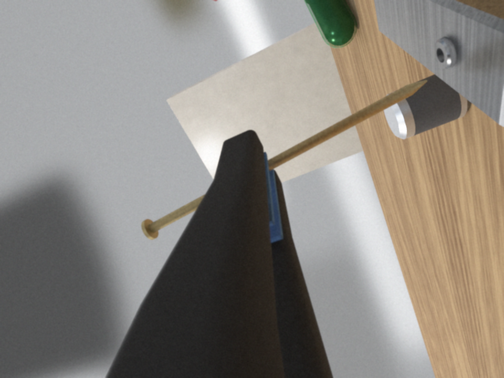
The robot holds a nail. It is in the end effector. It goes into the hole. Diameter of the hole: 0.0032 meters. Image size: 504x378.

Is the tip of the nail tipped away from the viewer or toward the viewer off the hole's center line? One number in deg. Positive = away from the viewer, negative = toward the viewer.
4.1
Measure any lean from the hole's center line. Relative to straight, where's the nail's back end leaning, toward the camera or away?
It's leaning toward the camera.
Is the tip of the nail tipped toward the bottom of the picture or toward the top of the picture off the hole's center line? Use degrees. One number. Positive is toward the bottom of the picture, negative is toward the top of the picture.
-5.8
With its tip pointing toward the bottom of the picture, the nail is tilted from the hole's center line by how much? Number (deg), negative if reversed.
-5.8
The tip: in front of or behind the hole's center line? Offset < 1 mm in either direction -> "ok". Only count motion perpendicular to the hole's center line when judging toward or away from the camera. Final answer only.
behind
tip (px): (426, 80)
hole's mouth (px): (440, 55)
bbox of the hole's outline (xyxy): [436, 47, 444, 62]
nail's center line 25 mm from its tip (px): (328, 133)
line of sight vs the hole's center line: 67.7°
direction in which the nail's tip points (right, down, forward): [0.87, -0.46, -0.18]
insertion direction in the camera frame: [0.90, -0.35, -0.24]
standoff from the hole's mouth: 2 mm
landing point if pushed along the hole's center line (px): (436, 76)
